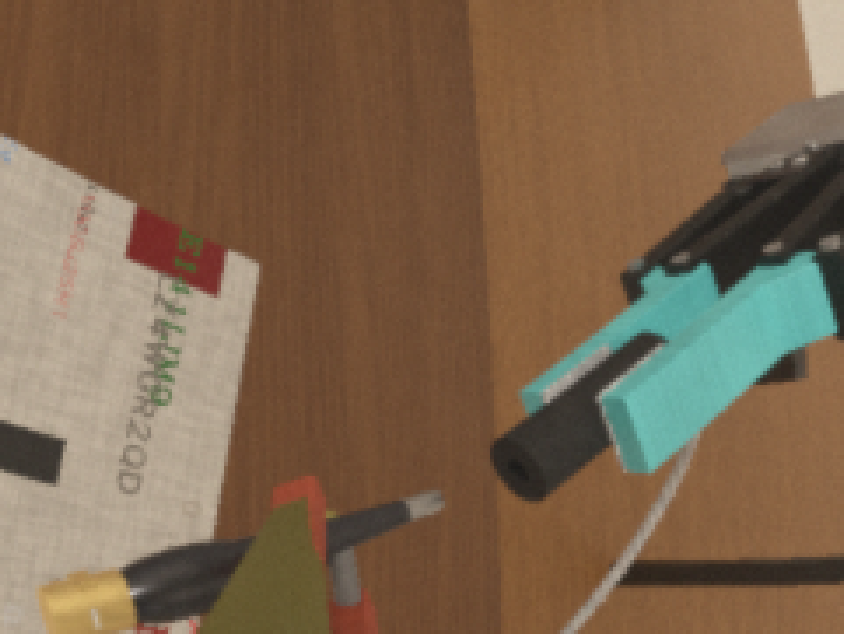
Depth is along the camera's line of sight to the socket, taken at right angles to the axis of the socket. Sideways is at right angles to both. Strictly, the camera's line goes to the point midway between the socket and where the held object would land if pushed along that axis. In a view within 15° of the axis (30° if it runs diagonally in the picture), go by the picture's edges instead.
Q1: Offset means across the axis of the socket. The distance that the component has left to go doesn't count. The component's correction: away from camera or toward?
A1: Toward the camera.
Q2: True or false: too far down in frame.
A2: False
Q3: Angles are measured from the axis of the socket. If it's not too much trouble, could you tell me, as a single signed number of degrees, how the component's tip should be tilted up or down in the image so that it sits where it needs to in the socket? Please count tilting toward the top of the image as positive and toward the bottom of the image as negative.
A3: +13°
